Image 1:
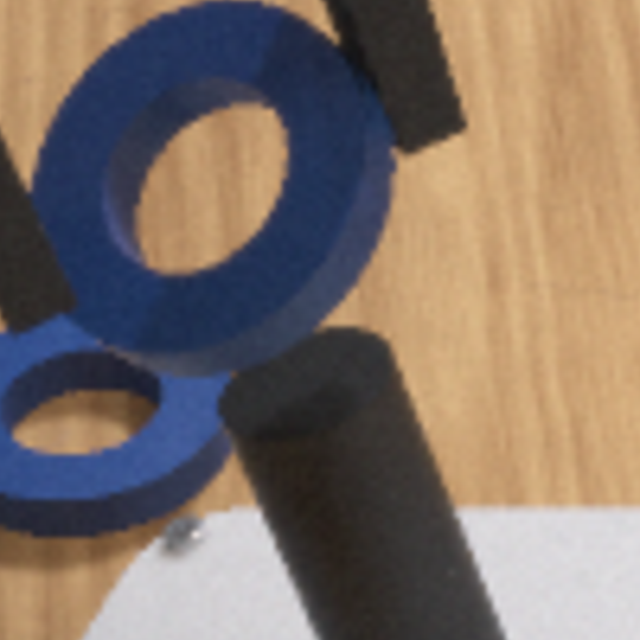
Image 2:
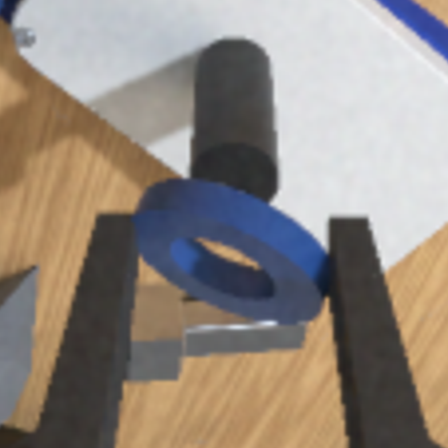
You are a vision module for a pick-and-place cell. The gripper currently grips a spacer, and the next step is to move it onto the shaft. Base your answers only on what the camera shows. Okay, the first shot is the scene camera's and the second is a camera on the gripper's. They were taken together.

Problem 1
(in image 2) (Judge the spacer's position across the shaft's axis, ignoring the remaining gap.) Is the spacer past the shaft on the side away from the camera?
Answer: No
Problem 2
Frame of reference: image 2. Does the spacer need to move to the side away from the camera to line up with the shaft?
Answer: Yes
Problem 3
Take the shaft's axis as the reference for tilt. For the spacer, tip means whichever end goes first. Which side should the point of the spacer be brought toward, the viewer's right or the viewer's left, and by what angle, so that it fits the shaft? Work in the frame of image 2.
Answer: The viewer's left, 21°
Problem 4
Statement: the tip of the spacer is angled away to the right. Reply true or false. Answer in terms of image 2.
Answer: true
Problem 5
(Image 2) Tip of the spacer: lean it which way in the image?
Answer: Left
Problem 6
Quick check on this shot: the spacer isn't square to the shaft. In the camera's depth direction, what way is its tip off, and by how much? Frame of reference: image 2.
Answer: Toward the camera, 24°
